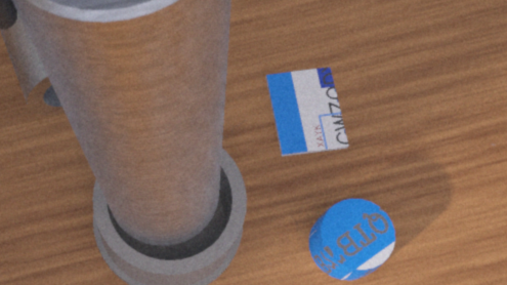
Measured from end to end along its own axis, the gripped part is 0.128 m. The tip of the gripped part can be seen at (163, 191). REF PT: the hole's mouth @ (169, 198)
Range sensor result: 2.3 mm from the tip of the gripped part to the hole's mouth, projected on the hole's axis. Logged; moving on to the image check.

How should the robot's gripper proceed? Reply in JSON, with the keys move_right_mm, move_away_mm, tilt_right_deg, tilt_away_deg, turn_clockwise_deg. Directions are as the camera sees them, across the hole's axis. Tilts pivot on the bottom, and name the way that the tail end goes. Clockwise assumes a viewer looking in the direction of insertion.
{"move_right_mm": 2.0, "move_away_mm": -1.5, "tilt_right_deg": 4, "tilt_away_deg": 0, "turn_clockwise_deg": 0}
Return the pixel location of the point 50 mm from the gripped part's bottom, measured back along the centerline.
(151, 129)
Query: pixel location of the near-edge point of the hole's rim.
(165, 260)
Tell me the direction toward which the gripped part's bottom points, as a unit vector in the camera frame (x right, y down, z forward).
[0.11, 0.30, 0.95]
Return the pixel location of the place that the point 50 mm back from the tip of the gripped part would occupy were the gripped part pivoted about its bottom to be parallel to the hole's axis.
(166, 130)
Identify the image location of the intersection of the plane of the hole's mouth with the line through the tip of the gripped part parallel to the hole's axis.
(163, 193)
